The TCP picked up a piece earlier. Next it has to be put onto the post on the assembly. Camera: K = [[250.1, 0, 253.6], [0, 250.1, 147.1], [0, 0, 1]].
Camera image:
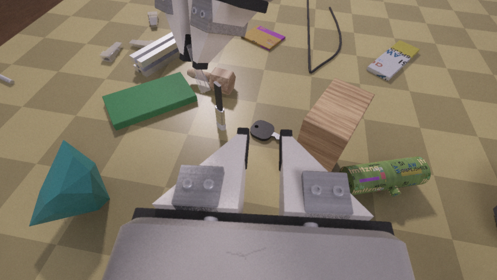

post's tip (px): (217, 83)
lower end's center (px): (204, 88)
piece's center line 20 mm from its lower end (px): (196, 64)
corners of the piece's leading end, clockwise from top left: (197, 86), (207, 83), (211, 90), (201, 93)
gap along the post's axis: 4.2 mm
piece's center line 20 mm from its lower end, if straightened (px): (201, 66)
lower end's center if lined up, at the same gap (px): (216, 79)
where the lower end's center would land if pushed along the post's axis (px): (205, 92)
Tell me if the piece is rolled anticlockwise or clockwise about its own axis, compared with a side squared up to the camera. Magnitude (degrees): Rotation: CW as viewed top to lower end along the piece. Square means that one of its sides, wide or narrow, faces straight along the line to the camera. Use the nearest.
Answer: 3° anticlockwise
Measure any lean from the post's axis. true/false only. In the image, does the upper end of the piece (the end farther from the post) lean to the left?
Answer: true
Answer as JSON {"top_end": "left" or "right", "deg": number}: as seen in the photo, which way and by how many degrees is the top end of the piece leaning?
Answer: {"top_end": "left", "deg": 10}
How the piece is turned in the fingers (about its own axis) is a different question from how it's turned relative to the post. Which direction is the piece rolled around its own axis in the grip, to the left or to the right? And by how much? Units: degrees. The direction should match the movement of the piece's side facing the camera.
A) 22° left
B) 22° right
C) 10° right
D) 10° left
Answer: A
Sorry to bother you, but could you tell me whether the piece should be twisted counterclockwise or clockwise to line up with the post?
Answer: Counterclockwise
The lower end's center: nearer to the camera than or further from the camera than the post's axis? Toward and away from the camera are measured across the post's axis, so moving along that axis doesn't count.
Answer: nearer
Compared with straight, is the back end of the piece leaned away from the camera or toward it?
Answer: Away from the camera
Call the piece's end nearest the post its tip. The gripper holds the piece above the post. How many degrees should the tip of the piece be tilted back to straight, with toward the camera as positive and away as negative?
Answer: -12°
